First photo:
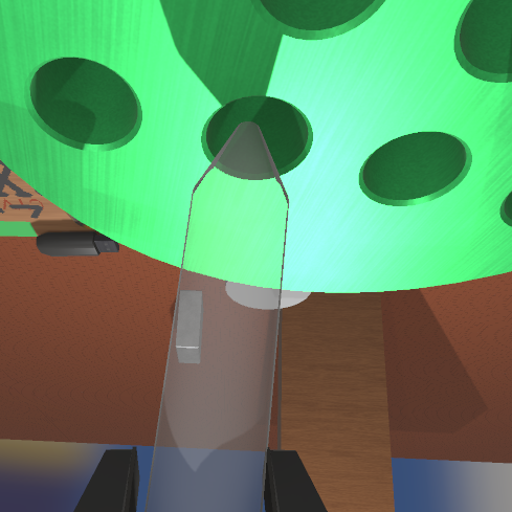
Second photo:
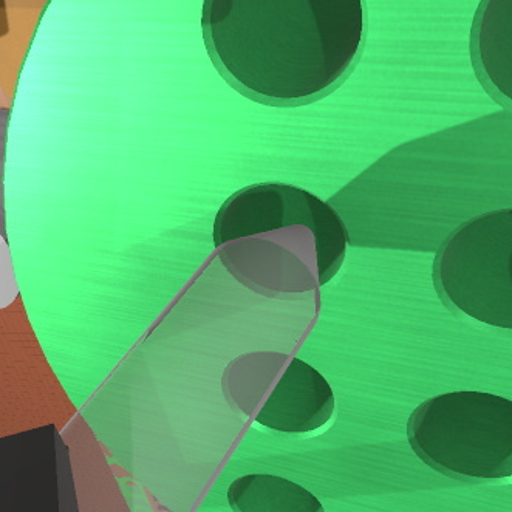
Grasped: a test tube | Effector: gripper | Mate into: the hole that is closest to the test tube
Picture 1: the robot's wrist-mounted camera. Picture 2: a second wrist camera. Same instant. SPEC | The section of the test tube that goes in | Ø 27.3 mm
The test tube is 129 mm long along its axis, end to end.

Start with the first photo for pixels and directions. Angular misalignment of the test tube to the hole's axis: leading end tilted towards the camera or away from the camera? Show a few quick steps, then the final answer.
If it were straight, the test tube would be seen about 45° from end-on
It's seen about 49° from end-on
Its tail end leans 49 - 45 = 4° away from the camera, so its leading end points towards the camera
Answer: Towards

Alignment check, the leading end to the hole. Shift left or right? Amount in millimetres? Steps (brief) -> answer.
Leading end at (248, 129), hole at (256, 141)
Gap along the axis ≈ 1.7 mm
Pushed straight in, it lands at (248, 125)
Its miss has a component of 8.4 px left
Scale that way ≈ 3.36 px/mm
Offset = 8.4 / 3.36 = 2.5 mm
Answer: Right, 2.5 mm

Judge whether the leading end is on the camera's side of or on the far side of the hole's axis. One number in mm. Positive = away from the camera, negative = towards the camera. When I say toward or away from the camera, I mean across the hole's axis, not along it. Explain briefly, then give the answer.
The first photo: leading end at (248, 129), hole at (256, 141)
The second photo: leading end at (300, 237), hole at (279, 244)
Let g be the gap along the axis, d the offset away from the first photo's camera, and s the offset to the right in the first photo
s ≈ -2.5 mm
In the first photo it looks -3.2 mm out along the axis: 0.72 g + 0.69 d + 0.01 s = -3.2
In the second photo it looks 3.5 mm across the axis (right is positive): -0.79 d + 0.61 s = 3.5
Solving: g = 1.7 mm, d = -6.4 mm
Answer: -6.4

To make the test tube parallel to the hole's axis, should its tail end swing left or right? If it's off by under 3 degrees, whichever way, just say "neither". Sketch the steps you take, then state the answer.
Leading end at (248, 129)
50 mm back along its center line: (230, 283)
If it were straight, that would be at (243, 278)
The difference has a component of 12.9 px left
At about 3.81 px/mm, that's 12.9 / 3.81 = 3.4 mm
Its tail end leans asin(3.4 / 50) = 4° that way, so its leading end points right
Answer: Right
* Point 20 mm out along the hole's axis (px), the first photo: (254, 195)
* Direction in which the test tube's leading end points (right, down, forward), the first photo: [0.12, -0.95, 0.30]
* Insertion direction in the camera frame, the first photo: [0.06, -0.93, 0.36]
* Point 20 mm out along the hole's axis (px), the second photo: (252, 293)
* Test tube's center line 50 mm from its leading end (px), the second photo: (208, 361)
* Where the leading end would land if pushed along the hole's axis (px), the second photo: (302, 233)

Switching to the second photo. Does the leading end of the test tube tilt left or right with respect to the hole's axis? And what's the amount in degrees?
Right, 5 degrees

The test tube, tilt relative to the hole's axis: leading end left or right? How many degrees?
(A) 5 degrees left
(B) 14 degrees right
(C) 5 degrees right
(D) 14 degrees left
C

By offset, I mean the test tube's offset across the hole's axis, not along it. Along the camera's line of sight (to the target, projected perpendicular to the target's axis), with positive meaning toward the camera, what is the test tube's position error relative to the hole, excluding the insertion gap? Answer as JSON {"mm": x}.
{"mm": 5.9}

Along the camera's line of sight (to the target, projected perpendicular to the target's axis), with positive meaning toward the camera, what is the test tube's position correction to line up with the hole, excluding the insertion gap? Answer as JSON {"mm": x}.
{"mm": -5.9}
